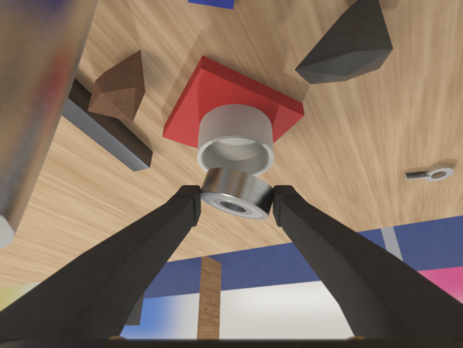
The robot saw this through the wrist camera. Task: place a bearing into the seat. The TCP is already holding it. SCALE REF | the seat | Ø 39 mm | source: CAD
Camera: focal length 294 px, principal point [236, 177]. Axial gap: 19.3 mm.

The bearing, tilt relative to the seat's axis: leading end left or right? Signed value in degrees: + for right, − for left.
18
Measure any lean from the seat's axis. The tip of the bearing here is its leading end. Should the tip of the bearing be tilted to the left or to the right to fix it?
The tip should be tilted to the left.
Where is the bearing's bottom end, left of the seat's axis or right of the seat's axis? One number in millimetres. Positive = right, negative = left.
2.8
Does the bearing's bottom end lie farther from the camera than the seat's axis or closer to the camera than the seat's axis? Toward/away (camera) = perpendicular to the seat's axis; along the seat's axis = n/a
Closer
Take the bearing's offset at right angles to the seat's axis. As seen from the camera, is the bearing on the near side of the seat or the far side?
near
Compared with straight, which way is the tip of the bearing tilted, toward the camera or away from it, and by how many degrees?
Toward the camera, 12°
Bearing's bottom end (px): [240, 183]
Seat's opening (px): [235, 160]
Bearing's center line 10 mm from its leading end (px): [234, 201]
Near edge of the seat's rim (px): [235, 139]
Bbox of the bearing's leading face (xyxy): [207, 167, 275, 197]
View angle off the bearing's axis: 72°
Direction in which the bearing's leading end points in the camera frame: [0.30, -0.90, 0.32]
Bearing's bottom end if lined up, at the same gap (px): [235, 188]
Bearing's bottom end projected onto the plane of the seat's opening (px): [240, 154]
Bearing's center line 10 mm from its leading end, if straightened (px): [240, 200]
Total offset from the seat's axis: 6.2 mm
